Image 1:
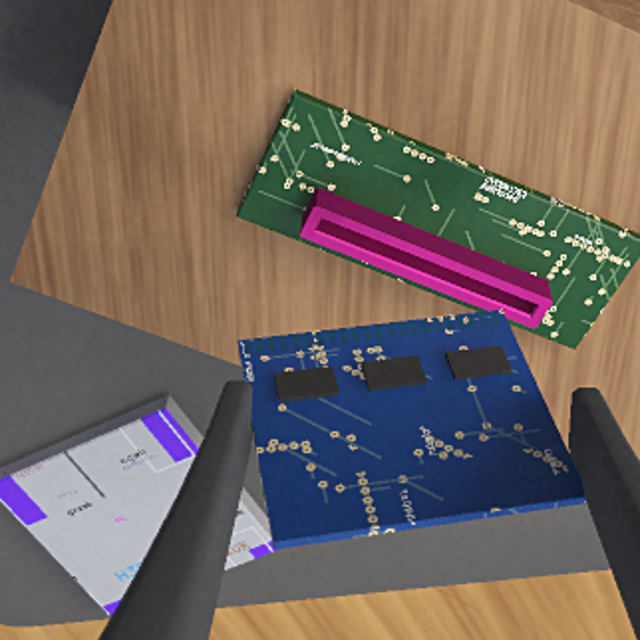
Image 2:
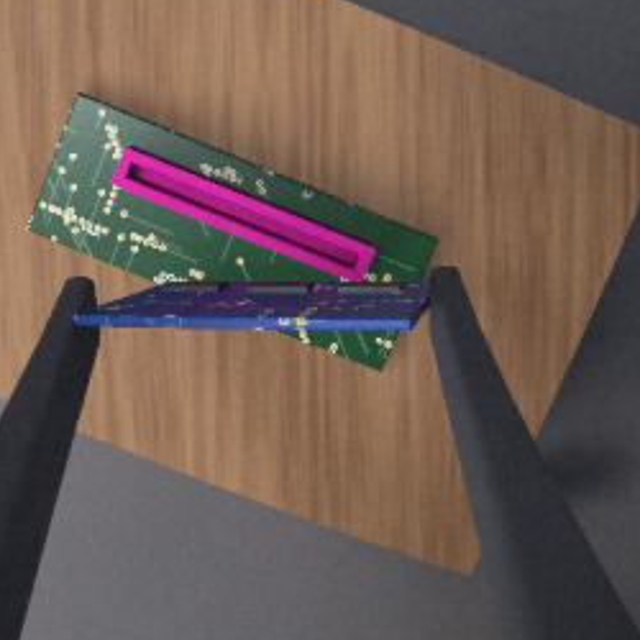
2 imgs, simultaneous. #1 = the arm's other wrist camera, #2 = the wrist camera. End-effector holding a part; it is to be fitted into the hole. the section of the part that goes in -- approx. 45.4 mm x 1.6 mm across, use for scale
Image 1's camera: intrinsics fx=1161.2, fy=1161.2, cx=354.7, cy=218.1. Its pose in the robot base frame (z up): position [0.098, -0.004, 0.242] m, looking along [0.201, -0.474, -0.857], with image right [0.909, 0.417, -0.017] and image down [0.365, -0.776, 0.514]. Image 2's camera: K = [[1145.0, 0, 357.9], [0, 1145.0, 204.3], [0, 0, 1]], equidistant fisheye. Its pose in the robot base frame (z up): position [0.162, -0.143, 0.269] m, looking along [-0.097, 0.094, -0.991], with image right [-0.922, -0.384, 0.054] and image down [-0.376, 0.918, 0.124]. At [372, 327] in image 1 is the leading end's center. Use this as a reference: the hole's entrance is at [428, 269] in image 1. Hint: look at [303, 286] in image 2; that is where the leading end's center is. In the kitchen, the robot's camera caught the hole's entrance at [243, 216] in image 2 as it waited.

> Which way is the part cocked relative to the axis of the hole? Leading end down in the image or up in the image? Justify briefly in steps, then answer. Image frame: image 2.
Leading end at [303, 286]
30 mm back along its center line: [258, 310]
If it were straight, that would be at [304, 328]
The difference has a component of 16.6 px up in the image
At about 7.04 px/mm, that's 16.6 / 7.04 = 2.4 mm
Its tail end leans asin(2.4 / 30) = 5° that way, so its leading end points down in the image
So: down
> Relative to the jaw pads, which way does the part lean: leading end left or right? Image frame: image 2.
right
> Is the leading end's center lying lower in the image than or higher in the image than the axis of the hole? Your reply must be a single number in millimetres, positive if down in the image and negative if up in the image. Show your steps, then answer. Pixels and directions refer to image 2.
Leading end at [303, 286], hole at [243, 216]
Gap along the axis ≈ 29.9 mm
Pushed straight in, it lands at [302, 255]
Its miss has a component of 39.3 px down in the image
Scale that way ≈ 5.23 px/mm
Offset = 39.3 / 5.23 = 7.5 mm
So: 7.5
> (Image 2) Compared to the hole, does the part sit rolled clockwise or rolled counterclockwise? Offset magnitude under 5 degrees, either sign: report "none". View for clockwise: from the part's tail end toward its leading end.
counterclockwise
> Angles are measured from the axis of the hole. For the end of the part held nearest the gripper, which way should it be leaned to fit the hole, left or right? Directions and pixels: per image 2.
right
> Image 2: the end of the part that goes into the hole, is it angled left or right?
right
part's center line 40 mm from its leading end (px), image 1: [431, 512]
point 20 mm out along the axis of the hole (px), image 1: [432, 330]
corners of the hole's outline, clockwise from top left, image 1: [321, 219], [537, 305], [530, 316], [315, 231]
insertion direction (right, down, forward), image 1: [0.02, -0.51, 0.86]
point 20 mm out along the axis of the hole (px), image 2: [237, 232]
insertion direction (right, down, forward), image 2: [-0.05, -0.12, 0.99]
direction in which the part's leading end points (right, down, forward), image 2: [0.16, -0.04, 0.99]
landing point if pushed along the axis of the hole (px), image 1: [372, 233]
